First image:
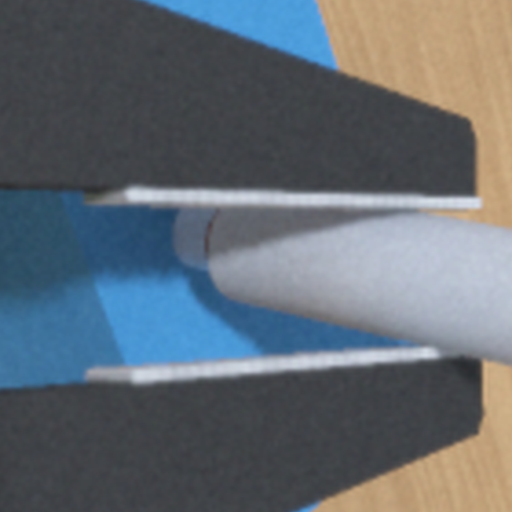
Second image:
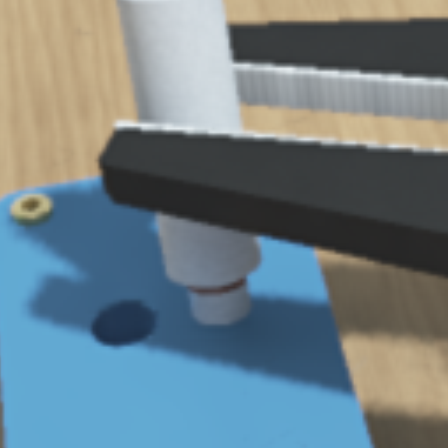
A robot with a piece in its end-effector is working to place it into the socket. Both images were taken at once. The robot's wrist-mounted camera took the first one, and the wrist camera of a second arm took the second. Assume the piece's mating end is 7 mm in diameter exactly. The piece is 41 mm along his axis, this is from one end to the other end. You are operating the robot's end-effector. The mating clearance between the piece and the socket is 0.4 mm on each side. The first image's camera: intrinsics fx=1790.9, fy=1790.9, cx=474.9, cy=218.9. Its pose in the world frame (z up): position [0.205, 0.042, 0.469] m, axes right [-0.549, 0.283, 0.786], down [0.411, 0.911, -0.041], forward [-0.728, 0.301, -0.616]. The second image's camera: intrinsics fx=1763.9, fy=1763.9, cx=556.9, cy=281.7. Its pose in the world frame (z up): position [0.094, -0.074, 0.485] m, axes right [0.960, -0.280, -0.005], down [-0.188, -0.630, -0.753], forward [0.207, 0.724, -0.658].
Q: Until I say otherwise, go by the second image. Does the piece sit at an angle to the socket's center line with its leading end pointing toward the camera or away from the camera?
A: Toward

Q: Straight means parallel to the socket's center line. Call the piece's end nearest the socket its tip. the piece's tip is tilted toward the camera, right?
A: yes
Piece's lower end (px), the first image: (197, 230)
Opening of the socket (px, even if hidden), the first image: (276, 202)
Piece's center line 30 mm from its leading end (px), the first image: (461, 286)
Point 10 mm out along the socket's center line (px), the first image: (352, 197)
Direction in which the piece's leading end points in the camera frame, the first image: [-0.82, -0.15, 0.55]
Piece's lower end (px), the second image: (222, 310)
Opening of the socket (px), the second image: (123, 322)
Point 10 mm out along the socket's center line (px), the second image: (109, 258)
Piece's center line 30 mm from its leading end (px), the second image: (182, 75)
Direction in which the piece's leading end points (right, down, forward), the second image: [0.05, 0.87, 0.49]
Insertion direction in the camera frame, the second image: [0.01, 0.75, 0.66]
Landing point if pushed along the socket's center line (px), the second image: (223, 316)
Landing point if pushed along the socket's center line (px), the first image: (191, 230)

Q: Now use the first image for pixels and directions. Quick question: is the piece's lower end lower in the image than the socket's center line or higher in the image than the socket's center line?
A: Lower

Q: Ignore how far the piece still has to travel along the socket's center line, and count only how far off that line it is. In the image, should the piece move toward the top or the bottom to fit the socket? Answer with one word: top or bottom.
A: top

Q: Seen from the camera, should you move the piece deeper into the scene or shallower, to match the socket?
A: Deeper

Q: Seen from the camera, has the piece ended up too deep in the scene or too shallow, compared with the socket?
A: Too shallow
